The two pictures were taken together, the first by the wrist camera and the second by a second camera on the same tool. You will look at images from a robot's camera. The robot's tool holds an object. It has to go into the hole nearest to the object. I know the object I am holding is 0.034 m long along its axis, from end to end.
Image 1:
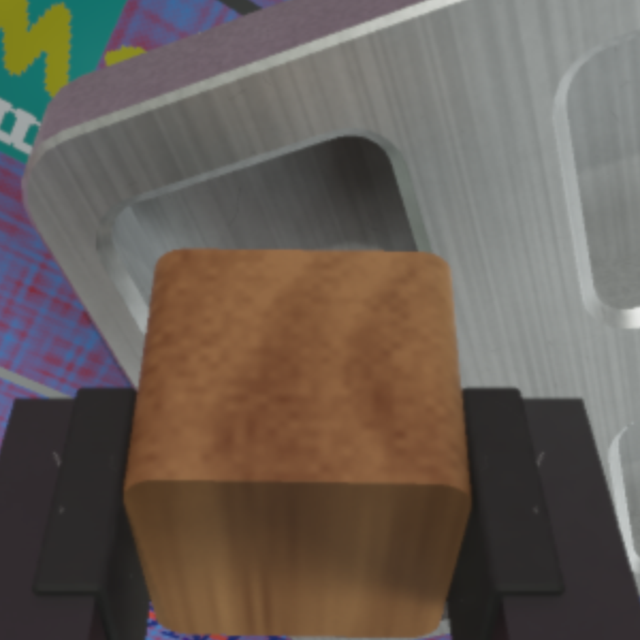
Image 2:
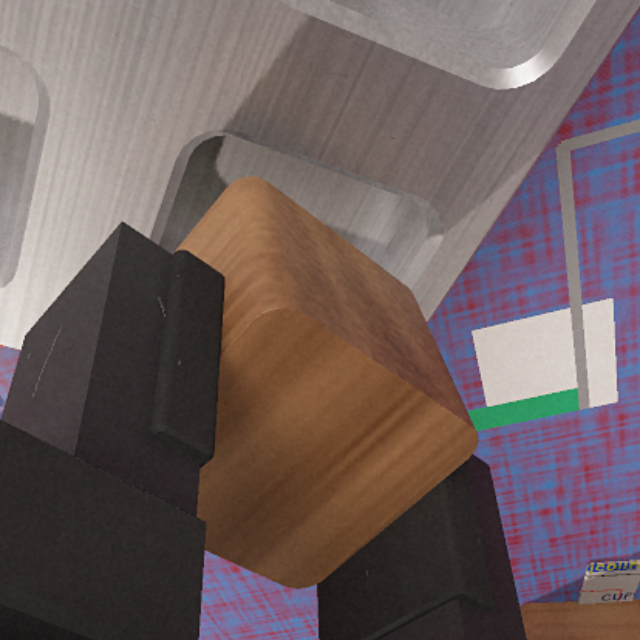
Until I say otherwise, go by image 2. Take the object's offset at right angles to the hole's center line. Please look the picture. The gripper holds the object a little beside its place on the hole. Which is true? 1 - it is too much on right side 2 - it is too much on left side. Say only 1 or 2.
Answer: 2
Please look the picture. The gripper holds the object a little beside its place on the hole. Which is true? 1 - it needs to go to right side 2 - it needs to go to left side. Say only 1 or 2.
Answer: 1
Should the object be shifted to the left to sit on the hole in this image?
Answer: No
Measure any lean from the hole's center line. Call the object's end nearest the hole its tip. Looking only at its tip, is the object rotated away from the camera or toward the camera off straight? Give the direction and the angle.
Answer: Away from the camera, 7°
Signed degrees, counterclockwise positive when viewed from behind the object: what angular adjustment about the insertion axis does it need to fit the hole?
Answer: +19
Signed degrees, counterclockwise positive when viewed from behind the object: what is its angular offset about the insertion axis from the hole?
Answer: -19
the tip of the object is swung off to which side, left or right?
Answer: left
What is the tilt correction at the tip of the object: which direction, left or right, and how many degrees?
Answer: Right, 7°
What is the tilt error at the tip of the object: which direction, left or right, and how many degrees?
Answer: Left, 7°
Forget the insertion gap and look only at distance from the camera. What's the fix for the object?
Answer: Move it away from the camera.
